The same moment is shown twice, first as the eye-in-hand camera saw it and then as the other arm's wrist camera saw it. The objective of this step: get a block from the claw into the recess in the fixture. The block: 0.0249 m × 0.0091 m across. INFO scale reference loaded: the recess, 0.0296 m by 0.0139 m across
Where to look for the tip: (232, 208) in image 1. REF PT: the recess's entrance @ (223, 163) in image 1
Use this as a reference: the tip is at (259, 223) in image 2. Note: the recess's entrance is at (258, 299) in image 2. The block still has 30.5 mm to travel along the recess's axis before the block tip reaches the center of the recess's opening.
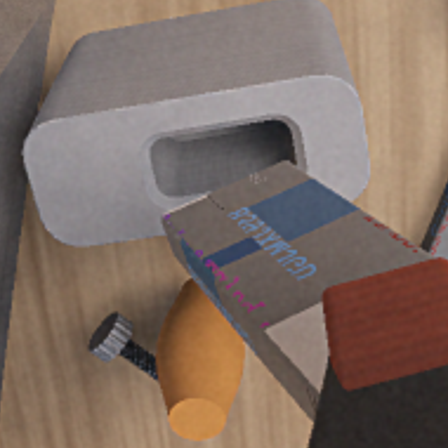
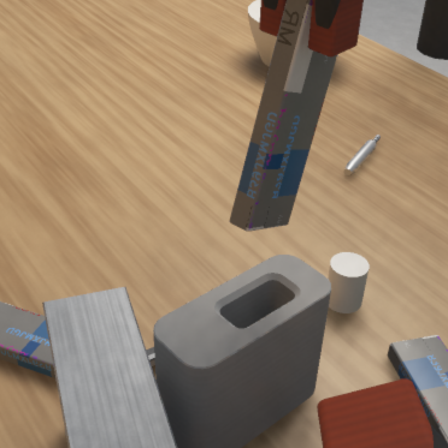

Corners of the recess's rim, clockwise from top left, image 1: (144, 144), (289, 120), (300, 181), (159, 204)
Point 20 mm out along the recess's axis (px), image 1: (221, 209)
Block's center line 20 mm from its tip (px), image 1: (275, 247)
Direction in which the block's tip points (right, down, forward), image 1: [-0.34, -0.17, 0.93]
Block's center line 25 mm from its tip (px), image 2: (277, 156)
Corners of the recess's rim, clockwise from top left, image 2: (215, 306), (274, 273), (299, 292), (240, 327)
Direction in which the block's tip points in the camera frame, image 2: [-0.25, 0.91, 0.33]
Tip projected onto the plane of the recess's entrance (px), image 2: (254, 288)
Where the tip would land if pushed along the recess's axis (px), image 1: (232, 137)

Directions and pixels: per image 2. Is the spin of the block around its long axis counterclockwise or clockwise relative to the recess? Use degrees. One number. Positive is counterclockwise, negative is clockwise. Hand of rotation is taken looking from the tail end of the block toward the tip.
6.2

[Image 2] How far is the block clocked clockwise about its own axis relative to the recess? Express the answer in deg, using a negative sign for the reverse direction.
-6.2

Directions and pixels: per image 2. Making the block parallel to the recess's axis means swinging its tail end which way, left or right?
Left

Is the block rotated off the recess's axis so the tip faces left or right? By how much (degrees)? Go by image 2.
10.8° left

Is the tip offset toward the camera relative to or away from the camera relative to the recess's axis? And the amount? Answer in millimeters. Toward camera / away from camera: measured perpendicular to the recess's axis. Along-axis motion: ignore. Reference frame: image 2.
6 mm away

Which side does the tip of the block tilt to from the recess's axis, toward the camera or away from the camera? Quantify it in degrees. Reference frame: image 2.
18.9° toward

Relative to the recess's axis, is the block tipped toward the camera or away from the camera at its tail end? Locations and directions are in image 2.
Away

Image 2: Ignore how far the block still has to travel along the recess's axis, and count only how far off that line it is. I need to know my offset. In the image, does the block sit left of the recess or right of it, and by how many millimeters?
Left of it, 2 mm

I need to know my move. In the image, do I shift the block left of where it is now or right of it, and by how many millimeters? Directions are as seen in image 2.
Right of it, 2 mm
